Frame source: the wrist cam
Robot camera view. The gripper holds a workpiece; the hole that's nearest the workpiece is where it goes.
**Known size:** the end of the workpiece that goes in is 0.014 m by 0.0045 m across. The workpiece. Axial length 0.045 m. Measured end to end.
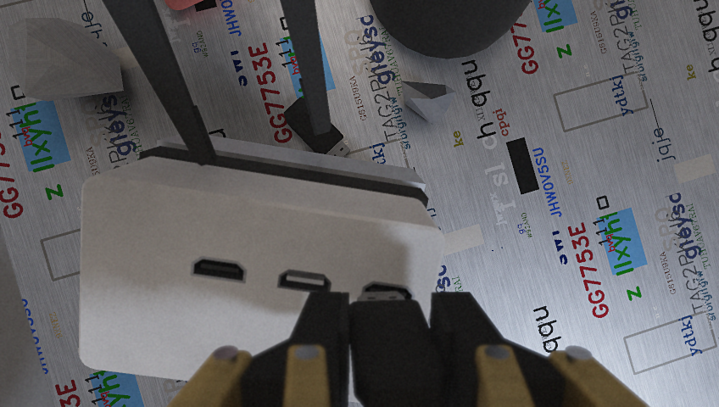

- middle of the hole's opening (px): (388, 293)
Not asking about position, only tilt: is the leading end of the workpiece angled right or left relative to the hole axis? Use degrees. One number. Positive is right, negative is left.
-2
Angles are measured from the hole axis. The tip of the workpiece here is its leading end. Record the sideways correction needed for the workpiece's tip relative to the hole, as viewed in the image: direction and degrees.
Right, 2°
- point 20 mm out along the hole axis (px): (395, 327)
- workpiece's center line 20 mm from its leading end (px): (389, 334)
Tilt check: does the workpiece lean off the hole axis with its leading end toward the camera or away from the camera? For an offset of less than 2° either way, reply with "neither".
neither
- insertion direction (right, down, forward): [-0.03, -0.25, 0.97]
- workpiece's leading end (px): (380, 298)
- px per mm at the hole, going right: 3.3
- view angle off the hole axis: 26°
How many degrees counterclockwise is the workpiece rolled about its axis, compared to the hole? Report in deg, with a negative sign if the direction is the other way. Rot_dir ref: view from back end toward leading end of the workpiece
10
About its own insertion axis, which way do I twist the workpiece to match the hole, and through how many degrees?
Clockwise, through 10 degrees.
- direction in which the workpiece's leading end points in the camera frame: [-0.07, -0.25, 0.97]
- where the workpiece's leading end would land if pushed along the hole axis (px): (379, 293)
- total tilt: 2°
